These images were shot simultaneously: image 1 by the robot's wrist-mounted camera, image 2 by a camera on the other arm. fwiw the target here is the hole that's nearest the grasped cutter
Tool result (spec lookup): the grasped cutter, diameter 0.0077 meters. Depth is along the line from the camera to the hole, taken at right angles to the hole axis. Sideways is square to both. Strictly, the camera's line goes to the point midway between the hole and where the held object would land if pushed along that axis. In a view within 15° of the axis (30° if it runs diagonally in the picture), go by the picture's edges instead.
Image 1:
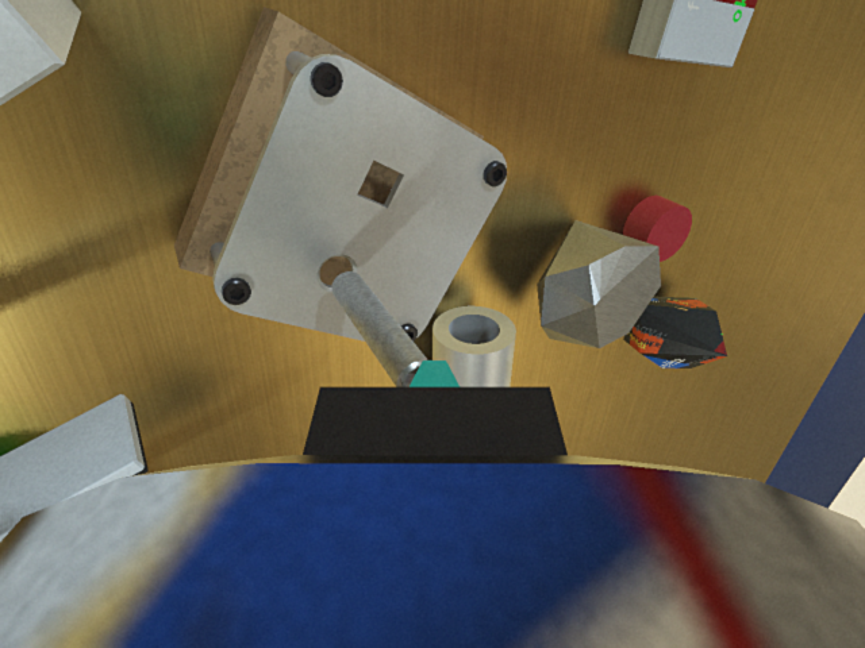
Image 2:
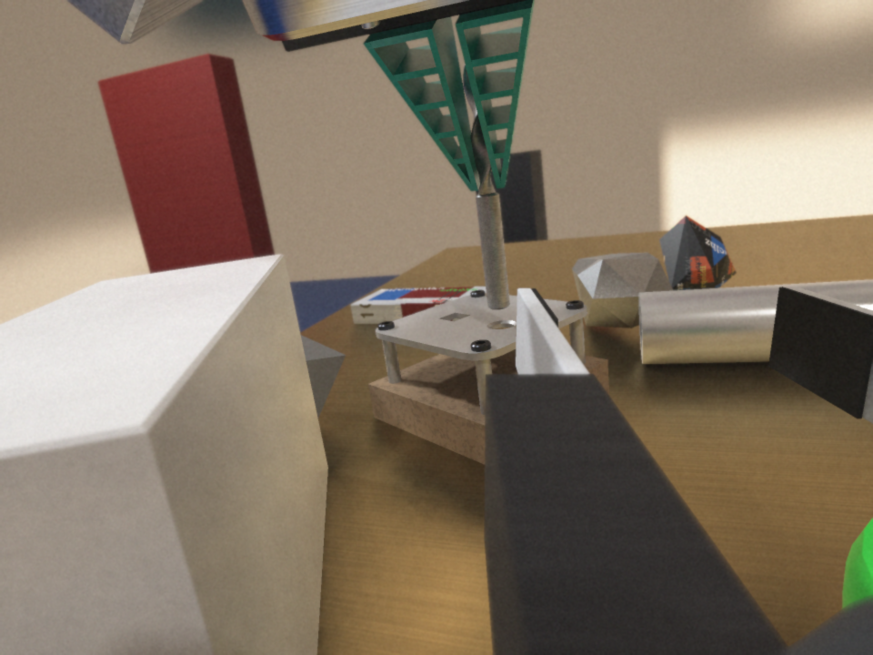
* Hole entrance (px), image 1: [337, 273]
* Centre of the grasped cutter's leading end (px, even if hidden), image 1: [346, 284]
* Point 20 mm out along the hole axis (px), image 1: [367, 314]
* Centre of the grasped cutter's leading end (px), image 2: [499, 307]
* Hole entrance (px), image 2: [501, 324]
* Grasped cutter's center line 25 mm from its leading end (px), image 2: [491, 235]
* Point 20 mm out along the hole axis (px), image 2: [495, 268]
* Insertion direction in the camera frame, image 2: [0.13, 0.95, 0.27]
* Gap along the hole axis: 6.3 mm
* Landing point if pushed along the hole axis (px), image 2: [500, 324]
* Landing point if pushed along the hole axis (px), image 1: [337, 272]
